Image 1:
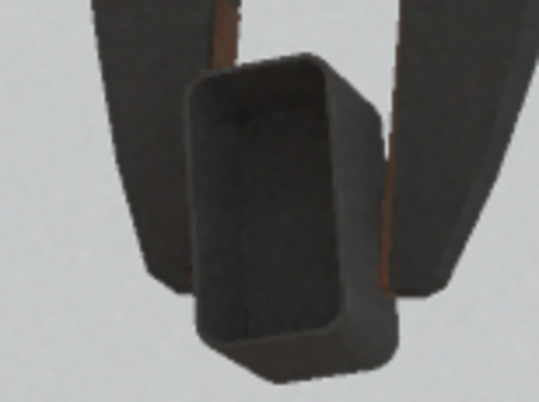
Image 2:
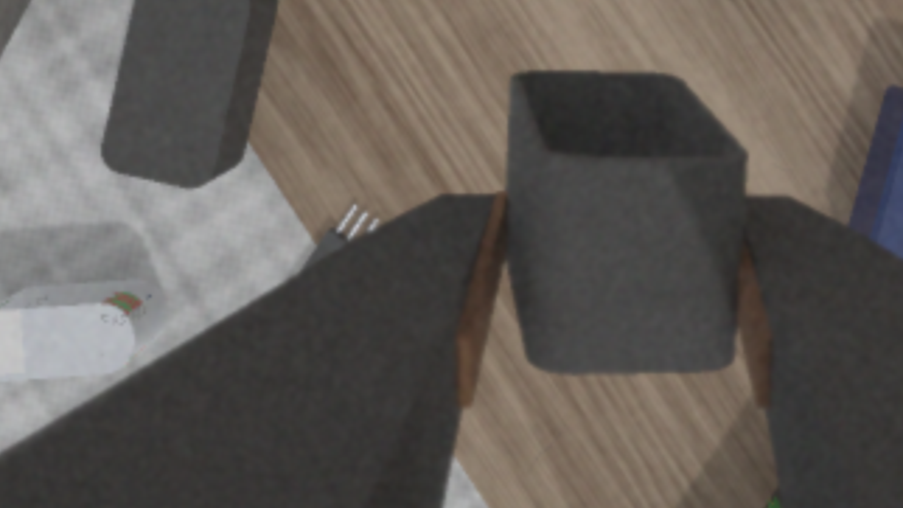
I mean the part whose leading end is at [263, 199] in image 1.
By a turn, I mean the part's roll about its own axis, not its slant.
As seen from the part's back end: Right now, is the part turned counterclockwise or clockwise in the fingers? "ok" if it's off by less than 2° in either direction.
Clockwise
